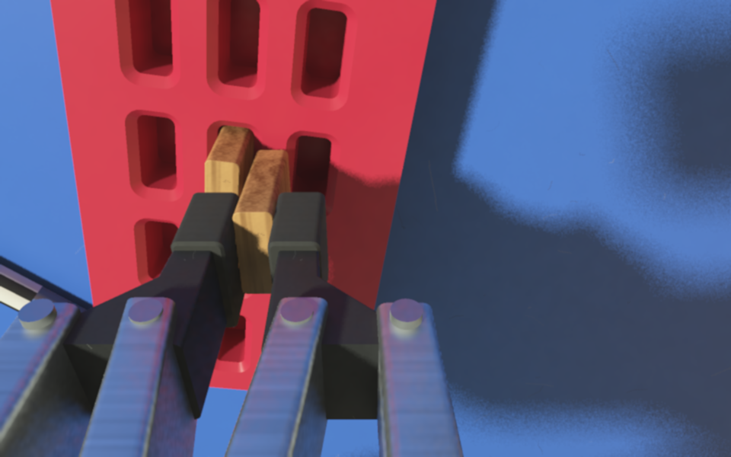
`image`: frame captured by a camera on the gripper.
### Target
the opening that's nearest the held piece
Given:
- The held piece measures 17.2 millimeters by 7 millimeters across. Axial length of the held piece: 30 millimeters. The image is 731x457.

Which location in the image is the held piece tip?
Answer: (274, 185)
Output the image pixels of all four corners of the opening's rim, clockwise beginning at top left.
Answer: (295, 137), (332, 142), (324, 212), (289, 208)
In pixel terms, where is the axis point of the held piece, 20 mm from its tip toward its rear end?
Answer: (263, 227)
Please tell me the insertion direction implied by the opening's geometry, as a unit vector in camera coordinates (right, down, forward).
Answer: [-0.01, -0.54, 0.84]
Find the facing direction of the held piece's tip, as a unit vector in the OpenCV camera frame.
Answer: [-0.03, -0.48, 0.88]
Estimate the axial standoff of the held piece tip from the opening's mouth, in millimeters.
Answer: 4.6
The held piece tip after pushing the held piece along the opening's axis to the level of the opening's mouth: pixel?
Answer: (277, 176)
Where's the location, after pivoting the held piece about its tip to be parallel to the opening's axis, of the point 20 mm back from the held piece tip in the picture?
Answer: (262, 234)
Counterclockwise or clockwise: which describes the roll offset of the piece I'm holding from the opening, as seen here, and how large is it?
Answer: Counterclockwise, 8.3°.
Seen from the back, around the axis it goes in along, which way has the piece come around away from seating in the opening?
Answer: Counterclockwise
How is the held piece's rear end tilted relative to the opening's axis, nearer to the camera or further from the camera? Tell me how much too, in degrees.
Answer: 4.4° nearer
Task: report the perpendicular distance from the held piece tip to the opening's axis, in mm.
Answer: 7.7
